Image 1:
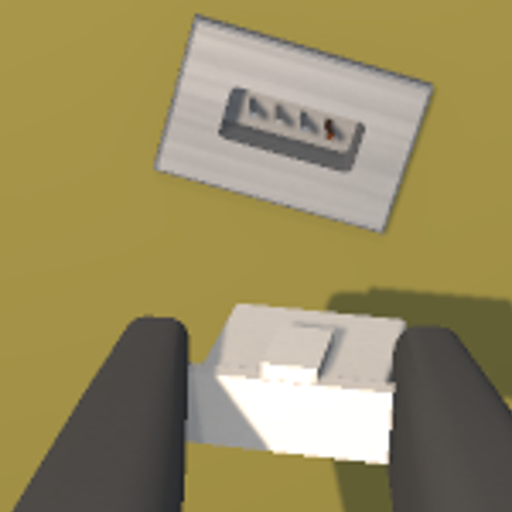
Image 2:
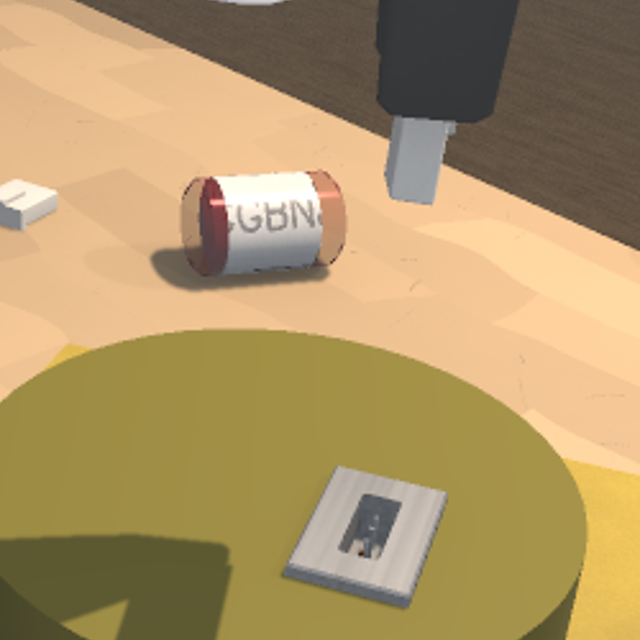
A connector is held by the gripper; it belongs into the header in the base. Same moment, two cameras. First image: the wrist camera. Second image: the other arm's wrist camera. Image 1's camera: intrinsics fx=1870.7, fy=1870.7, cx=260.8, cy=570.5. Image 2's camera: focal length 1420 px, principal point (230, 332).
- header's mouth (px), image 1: (291, 130)
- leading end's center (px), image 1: (318, 340)
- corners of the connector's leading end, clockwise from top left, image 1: (235, 301), (406, 319), (402, 378), (233, 361)
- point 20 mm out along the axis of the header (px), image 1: (296, 193)
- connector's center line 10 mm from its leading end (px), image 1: (301, 382)
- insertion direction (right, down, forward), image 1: [-0.01, -0.52, 0.85]
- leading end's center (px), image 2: (407, 190)
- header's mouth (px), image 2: (370, 525)
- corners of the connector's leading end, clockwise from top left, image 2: (383, 175), (425, 182), (433, 206), (389, 199)
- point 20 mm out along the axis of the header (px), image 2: (387, 407)
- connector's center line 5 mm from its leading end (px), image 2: (414, 151)
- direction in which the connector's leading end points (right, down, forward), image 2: [-0.14, 0.94, 0.30]
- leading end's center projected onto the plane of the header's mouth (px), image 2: (360, 529)
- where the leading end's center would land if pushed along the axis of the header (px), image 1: (302, 143)
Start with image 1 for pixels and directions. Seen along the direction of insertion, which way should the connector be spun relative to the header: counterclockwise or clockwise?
It should be spun clockwise.
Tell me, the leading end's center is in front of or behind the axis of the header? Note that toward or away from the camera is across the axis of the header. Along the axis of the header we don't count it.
behind
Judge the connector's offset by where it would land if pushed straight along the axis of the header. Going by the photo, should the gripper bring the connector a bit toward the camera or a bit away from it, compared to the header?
A bit toward the camera, 1.6 mm.
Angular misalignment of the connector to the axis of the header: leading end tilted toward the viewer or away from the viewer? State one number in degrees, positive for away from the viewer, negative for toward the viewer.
5
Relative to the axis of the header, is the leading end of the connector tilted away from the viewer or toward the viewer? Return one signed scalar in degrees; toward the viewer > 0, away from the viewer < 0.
-5
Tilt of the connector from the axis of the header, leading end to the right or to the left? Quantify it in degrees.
10 degrees right
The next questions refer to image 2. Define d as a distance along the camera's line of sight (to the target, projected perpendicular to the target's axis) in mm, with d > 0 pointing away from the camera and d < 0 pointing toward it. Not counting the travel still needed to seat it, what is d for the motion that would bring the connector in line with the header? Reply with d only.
1.4
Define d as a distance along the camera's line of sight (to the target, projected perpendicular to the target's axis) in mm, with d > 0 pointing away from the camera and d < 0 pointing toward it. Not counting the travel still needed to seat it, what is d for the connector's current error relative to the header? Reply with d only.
-1.4
